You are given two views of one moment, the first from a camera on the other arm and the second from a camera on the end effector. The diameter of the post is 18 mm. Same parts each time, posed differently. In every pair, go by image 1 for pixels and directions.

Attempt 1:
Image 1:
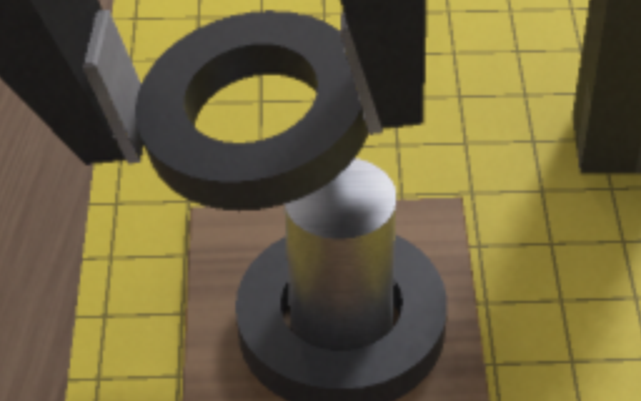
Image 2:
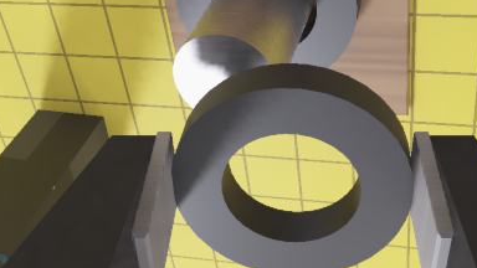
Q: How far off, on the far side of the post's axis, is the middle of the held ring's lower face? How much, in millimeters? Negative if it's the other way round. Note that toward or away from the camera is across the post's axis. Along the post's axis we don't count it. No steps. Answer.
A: 9.7

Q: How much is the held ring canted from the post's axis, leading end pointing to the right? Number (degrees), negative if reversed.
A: 8.1
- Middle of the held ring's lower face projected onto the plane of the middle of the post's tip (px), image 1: (261, 157)

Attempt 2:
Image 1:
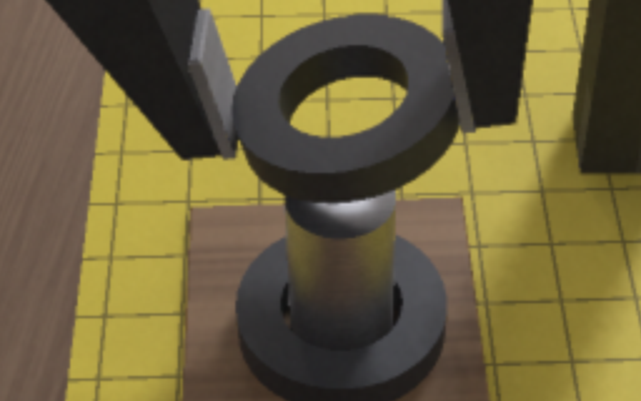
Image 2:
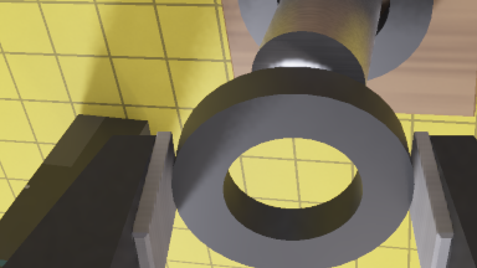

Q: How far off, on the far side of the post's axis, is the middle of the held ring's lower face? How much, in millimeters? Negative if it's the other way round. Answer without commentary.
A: 12.2

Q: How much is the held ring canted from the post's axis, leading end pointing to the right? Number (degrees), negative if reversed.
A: 11.0
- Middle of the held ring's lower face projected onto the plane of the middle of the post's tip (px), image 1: (352, 143)

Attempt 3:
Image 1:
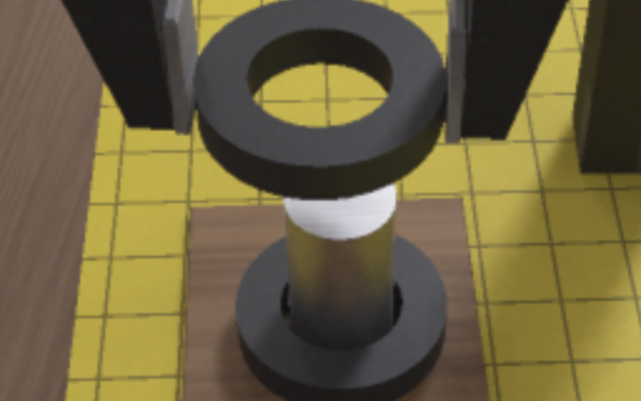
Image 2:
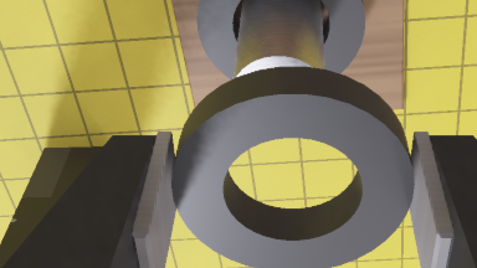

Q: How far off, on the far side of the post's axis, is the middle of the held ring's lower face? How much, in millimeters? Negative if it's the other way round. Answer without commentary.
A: -2.0

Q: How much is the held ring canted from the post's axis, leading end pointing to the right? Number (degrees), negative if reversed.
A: 0.0
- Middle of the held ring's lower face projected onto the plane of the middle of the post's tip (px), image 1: (323, 206)

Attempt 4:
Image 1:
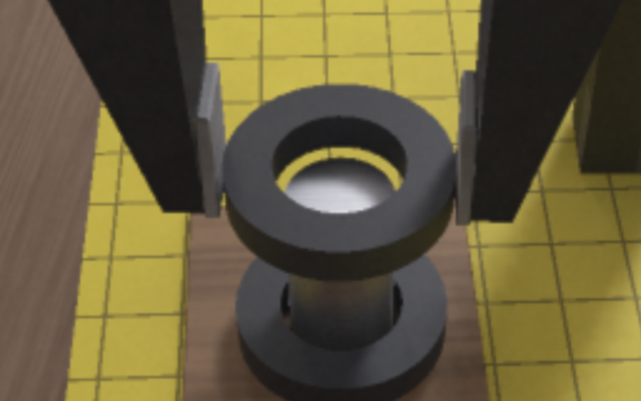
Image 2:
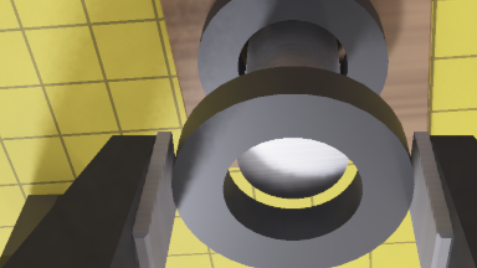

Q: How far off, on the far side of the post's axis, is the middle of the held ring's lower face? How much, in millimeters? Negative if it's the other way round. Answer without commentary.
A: 0.0

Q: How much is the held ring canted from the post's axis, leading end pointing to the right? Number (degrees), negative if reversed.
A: 0.0
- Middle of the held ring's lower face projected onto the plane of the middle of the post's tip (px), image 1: (340, 197)
